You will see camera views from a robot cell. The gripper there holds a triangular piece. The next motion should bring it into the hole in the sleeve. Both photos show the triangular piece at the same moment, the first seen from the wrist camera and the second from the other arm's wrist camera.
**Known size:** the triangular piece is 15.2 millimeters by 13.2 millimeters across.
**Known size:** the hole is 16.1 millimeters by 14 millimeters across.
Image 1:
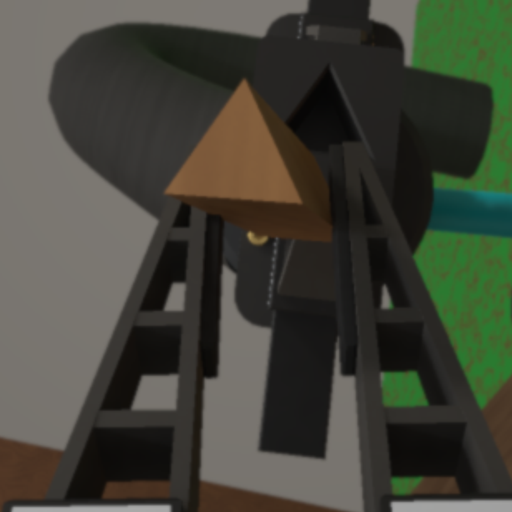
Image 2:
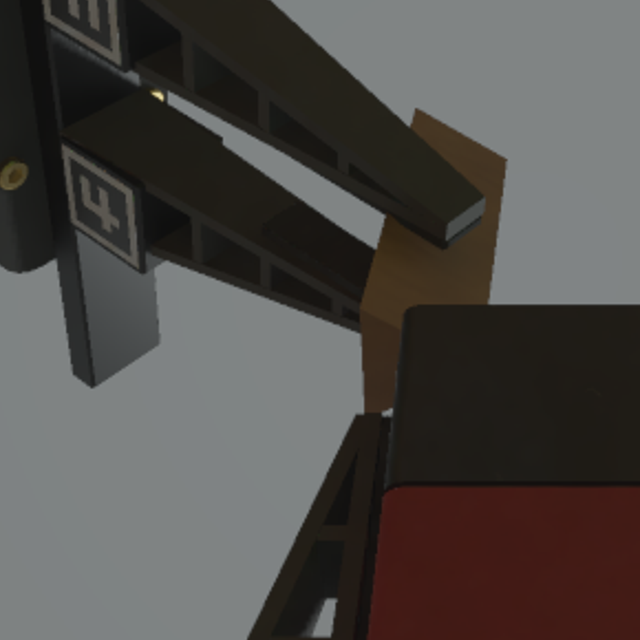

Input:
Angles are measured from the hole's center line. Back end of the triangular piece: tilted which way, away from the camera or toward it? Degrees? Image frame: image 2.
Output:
Away from the camera, 9°
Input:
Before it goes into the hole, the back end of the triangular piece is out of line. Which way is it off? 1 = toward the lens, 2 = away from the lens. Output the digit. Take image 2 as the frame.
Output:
2
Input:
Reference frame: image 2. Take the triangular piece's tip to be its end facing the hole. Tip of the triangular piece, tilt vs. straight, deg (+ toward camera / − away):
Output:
9°
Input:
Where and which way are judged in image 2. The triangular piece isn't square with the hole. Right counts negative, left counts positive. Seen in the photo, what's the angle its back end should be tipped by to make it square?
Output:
3°
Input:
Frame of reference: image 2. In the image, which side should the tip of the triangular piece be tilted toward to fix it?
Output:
Right
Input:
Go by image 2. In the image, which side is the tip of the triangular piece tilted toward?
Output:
Left
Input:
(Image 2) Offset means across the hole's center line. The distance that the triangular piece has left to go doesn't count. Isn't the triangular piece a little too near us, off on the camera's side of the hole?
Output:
No
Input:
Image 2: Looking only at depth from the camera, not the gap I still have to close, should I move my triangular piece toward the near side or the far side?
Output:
Toward the near side.
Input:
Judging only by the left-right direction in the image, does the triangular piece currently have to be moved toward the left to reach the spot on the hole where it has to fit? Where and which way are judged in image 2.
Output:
No
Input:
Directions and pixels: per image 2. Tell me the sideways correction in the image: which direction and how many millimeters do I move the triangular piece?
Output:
Right, 14.7 mm
